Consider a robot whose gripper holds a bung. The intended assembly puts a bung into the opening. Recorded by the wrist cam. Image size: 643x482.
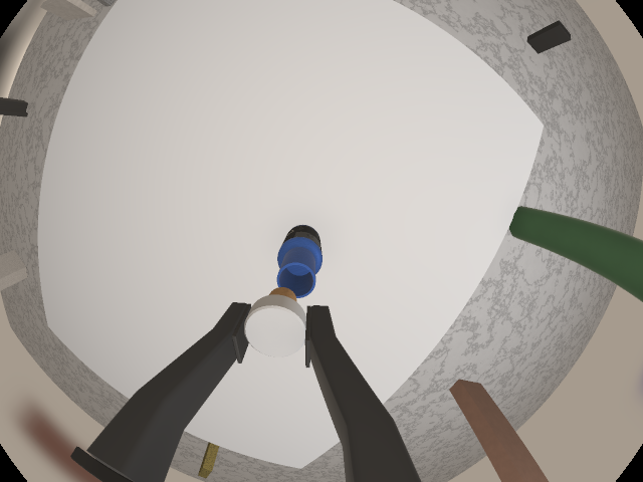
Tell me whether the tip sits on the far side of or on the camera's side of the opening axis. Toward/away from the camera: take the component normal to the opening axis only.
far side
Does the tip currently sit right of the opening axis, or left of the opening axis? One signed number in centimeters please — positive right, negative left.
-0.61
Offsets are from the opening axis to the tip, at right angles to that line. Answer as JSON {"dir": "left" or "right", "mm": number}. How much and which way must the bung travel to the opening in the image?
{"dir": "right", "mm": 6.1}
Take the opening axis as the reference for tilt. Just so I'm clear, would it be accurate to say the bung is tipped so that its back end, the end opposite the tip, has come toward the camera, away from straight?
Yes
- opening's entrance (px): x=296, y=281
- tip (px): x=282, y=300
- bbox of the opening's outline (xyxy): [279, 265, 313, 296]
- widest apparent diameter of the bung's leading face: 28 px
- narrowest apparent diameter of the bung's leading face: 25 px
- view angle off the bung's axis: 27°
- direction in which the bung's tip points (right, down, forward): [-0.05, -0.20, 0.98]
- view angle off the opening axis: 24°
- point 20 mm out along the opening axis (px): x=294, y=294
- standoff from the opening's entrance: 1.29 cm
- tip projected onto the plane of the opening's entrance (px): x=284, y=291
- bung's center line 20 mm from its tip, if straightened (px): x=278, y=316
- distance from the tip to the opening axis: 1.12 cm
